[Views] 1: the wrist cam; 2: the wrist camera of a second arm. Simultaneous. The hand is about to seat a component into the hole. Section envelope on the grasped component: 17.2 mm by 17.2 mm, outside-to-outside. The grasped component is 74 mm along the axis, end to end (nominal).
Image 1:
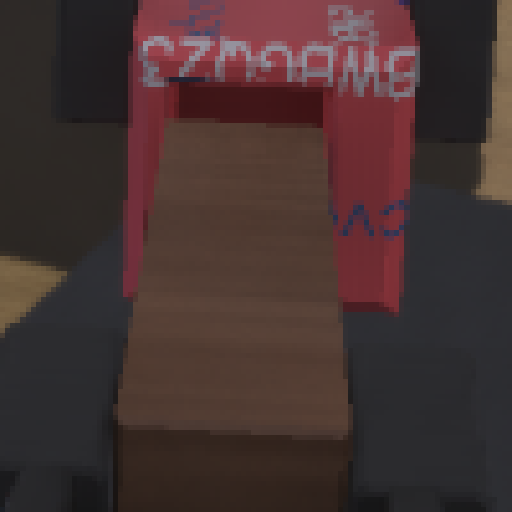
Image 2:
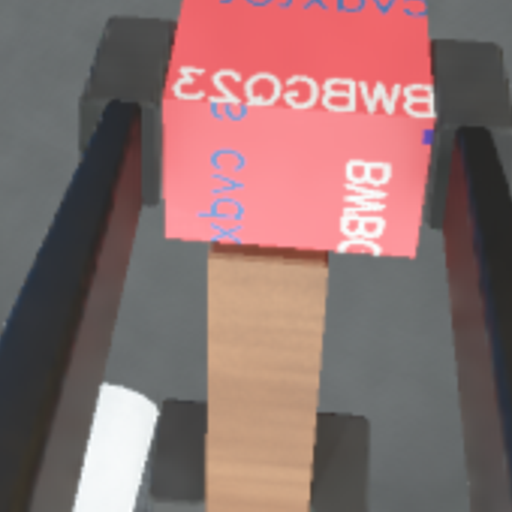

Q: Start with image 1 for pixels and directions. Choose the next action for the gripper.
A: It's lined up and straight, so guide it straight in.
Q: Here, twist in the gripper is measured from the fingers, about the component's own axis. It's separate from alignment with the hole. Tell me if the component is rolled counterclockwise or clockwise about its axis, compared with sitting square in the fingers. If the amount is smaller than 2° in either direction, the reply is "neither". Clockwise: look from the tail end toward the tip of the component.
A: neither
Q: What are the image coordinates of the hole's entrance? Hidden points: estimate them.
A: (247, 165)
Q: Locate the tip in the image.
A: (241, 195)
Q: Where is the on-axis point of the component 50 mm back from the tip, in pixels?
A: (233, 391)
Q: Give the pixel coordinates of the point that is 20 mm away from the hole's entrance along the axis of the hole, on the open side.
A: (243, 228)
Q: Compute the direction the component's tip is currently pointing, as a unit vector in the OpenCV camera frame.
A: [0.06, -0.23, 0.97]
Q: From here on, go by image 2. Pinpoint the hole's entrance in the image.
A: (277, 171)
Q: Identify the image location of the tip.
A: (271, 211)
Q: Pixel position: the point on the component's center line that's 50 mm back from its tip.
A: (263, 414)
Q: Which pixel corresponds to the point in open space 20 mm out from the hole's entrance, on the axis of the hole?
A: (272, 263)
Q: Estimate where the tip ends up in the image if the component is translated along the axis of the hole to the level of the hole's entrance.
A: (273, 168)
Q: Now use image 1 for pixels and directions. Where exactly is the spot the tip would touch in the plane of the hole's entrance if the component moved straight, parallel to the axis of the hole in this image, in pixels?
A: (242, 168)
